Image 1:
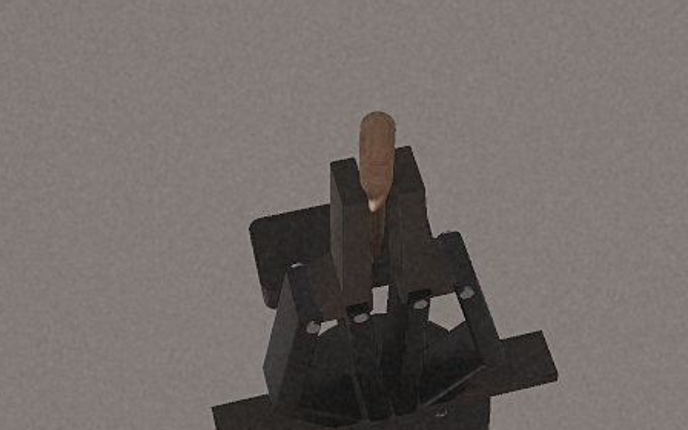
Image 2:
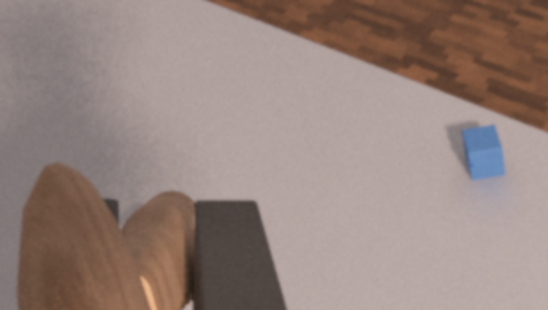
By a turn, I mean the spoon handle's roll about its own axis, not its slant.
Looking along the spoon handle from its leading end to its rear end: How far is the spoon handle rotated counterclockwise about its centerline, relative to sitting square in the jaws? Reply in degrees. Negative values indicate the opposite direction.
-18
